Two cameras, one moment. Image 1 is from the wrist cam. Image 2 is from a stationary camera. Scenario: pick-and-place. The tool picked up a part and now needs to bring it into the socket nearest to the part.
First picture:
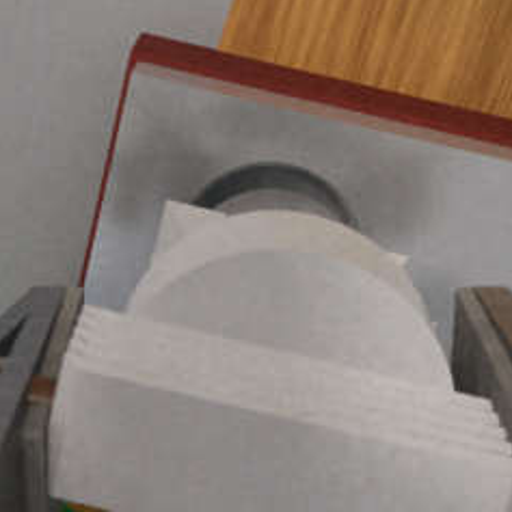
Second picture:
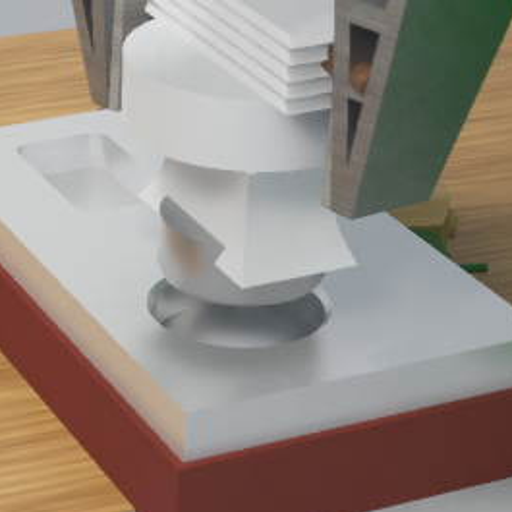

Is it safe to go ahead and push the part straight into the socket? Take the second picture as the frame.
Yes. It's lined up and straight, so guide it straight in.
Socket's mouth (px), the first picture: (269, 250)
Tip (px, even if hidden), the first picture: (271, 269)
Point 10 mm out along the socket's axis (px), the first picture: (271, 280)
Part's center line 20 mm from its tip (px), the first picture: (274, 341)
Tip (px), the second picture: (241, 268)
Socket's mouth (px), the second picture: (238, 303)
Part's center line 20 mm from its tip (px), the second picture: (249, 148)
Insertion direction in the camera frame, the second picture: [0.01, 0.85, 0.52]
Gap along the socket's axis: 6 mm
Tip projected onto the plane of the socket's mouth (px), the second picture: (240, 302)
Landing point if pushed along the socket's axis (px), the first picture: (270, 252)
